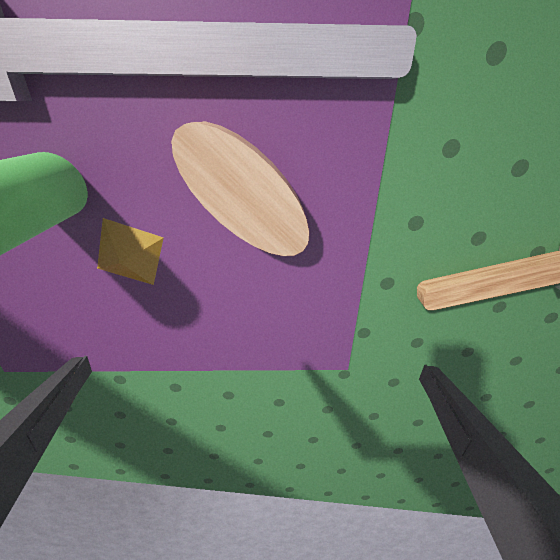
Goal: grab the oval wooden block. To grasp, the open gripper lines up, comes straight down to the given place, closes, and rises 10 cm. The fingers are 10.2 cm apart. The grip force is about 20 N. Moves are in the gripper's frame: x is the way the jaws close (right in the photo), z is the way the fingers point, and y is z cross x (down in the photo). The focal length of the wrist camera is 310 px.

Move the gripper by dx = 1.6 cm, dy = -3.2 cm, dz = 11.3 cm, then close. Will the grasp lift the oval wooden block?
No.

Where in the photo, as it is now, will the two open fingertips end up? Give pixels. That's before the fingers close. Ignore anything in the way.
(205, 180) and (381, 189)

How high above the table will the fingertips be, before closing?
0.8 cm

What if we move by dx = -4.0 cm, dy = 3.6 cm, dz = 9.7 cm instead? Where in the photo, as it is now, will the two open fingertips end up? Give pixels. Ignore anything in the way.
(116, 291) and (279, 297)

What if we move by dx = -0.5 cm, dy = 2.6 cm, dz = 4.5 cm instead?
(142, 335) and (357, 341)

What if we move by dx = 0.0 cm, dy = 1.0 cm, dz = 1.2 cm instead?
(112, 361) and (399, 368)

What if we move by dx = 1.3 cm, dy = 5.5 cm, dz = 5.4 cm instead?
(189, 367) and (375, 372)
